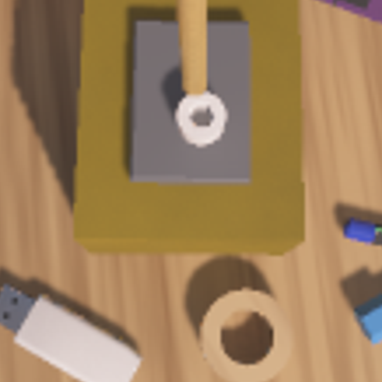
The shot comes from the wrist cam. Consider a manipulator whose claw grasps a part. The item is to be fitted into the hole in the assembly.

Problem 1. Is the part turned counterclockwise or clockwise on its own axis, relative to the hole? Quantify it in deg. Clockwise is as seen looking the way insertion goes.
Can't tell exactly from this view: somewhere between 5 degrees clockwise and 33 degrees counterclockwise. A closer look or another angle would help.
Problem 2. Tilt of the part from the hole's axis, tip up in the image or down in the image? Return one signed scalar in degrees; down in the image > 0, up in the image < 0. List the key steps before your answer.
Tip at x=195, y=86
30 mm back along its center line: x=192, y=30
If it were straight, that would be at x=198, y=50
The difference has a component of 21.2 px up in the image
At about 4.45 px/mm, that's 21.2 / 4.45 = 4.8 mm
Its tail end leans asin(4.8 / 30) = 9° that way, so its tip points down in the image
Answer: +9
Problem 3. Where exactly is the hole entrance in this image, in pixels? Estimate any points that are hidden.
x=201, y=115
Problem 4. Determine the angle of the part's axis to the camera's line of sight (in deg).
24 degrees
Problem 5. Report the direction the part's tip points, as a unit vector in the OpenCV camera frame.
[0.01, 0.42, 0.91]
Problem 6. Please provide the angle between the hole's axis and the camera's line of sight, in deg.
13 degrees
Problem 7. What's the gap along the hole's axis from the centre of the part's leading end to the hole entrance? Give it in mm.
Can't tell exactly from nearly end-on: roughly 16 to 42 mm. A side view would help.
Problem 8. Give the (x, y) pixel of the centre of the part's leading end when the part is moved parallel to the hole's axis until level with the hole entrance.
x=192, y=115
